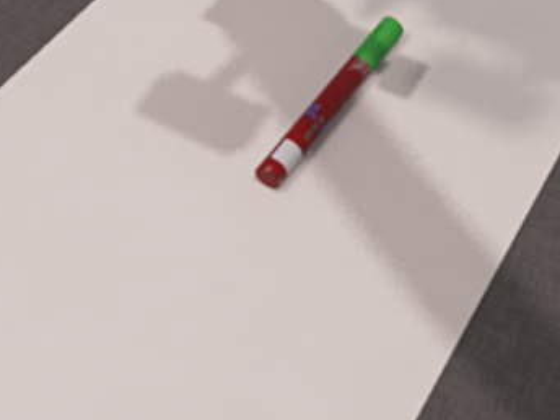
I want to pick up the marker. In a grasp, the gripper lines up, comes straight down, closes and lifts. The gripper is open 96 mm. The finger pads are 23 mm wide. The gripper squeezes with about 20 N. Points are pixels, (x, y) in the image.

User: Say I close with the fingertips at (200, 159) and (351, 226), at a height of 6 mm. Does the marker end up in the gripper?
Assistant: Yes.
